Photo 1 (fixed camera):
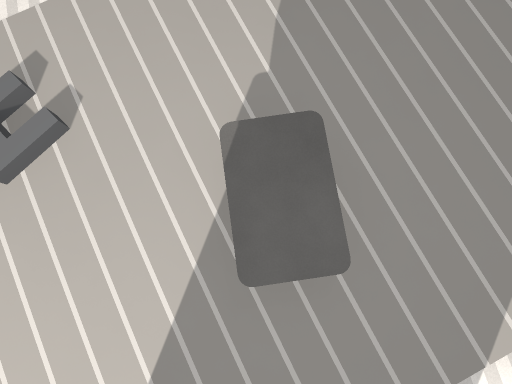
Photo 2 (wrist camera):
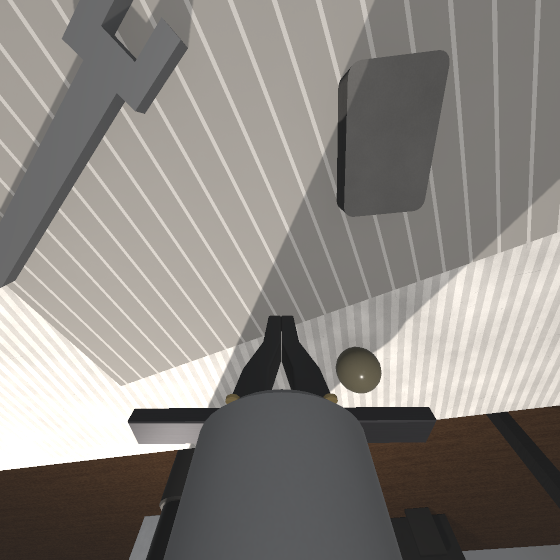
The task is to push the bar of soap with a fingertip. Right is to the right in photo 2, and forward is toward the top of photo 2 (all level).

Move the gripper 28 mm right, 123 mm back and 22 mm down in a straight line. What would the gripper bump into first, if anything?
Nothing
